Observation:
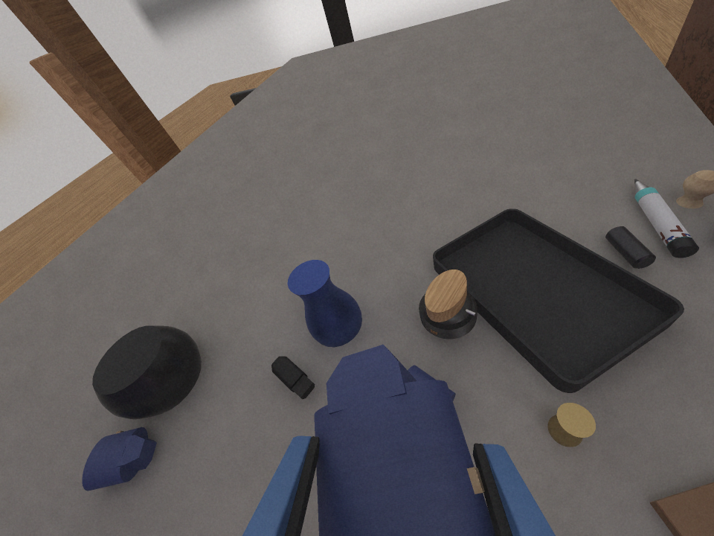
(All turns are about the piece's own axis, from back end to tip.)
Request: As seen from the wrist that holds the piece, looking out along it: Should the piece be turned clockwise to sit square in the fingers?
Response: Yes
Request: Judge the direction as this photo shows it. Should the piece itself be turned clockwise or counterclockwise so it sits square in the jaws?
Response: Clockwise
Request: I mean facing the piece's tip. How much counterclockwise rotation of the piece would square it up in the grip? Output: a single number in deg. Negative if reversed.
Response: +17.8
